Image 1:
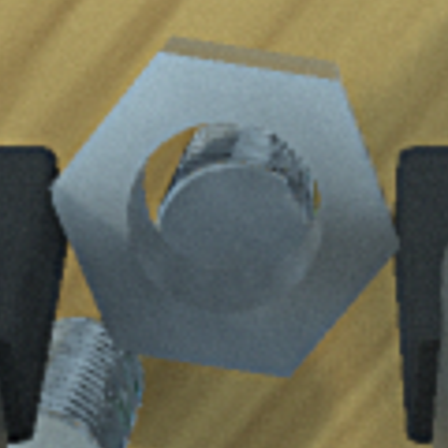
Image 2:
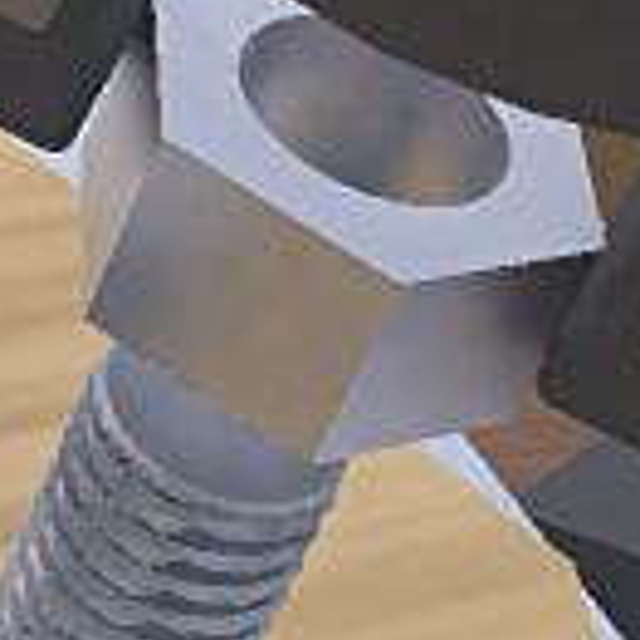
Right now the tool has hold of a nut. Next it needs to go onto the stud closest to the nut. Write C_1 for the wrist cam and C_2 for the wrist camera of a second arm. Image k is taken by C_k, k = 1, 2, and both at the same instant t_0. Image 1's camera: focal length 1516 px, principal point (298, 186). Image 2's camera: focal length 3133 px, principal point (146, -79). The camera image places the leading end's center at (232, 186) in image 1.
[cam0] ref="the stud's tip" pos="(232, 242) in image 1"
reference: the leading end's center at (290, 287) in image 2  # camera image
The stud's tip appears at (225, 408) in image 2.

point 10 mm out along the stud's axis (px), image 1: (227, 268)
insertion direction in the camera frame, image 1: [0.00, -0.20, 0.98]
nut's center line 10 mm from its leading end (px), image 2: (352, 156)
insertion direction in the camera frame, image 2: [-0.33, 0.79, 0.52]
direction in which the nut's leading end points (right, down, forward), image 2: [-0.32, 0.79, 0.52]
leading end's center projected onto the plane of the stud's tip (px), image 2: (261, 347)
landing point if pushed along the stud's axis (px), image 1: (235, 176)

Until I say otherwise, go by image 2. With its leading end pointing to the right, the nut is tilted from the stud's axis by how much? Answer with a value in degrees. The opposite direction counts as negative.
0

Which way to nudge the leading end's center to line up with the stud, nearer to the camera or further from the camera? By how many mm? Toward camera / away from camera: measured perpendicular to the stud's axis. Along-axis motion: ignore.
6 mm nearer

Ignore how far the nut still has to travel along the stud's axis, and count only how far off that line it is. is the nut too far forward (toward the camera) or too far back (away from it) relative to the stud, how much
too far back, 6 mm

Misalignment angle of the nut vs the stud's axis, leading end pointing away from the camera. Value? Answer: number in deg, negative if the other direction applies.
0

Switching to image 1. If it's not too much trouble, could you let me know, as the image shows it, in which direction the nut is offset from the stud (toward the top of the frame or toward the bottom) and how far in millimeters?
Toward the top of the frame, 6 mm

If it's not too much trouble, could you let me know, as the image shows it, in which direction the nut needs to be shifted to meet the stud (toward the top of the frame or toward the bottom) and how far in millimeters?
Toward the bottom of the frame, 6 mm
